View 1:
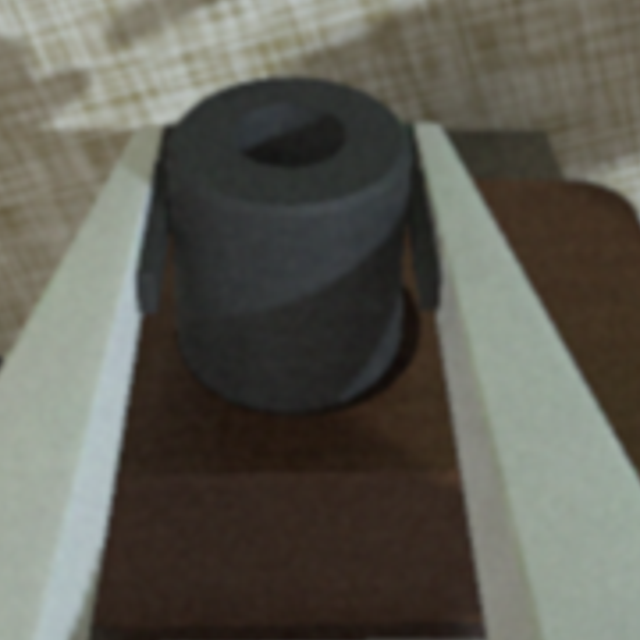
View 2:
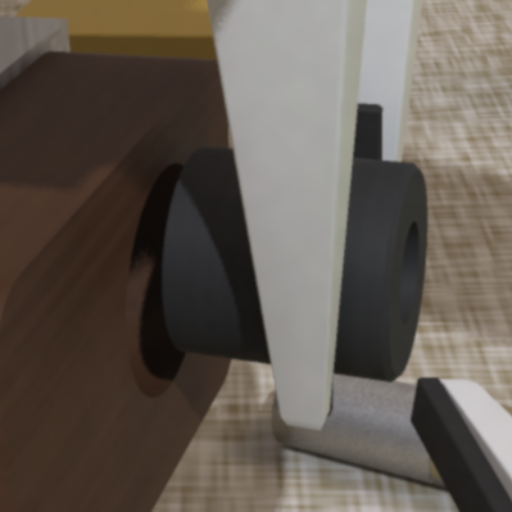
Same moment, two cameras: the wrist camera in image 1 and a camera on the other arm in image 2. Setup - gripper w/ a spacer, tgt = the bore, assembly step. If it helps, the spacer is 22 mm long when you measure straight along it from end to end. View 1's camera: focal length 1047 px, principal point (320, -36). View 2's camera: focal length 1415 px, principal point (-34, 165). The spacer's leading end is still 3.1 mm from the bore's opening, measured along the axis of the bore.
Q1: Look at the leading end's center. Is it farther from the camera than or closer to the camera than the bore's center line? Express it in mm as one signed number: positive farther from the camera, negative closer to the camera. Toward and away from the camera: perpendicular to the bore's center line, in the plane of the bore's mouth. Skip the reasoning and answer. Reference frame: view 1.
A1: -3.7
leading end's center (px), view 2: (196, 248)
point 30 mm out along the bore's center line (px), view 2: (456, 316)
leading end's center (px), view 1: (288, 321)
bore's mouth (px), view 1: (298, 318)
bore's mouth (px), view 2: (167, 280)
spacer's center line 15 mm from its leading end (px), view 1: (289, 198)
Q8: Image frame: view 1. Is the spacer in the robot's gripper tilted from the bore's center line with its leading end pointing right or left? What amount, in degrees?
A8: 0°
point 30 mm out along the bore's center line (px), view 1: (300, 68)
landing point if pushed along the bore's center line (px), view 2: (168, 245)
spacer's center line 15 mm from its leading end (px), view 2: (337, 264)
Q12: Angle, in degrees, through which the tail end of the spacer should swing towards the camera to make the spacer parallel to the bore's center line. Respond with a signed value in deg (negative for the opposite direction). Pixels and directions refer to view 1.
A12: 0
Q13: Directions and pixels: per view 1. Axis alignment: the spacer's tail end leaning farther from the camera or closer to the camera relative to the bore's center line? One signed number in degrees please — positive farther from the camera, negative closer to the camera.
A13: 0
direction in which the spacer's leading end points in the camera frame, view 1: [-0.01, 0.91, 0.41]
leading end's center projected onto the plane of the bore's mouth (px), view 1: (288, 345)
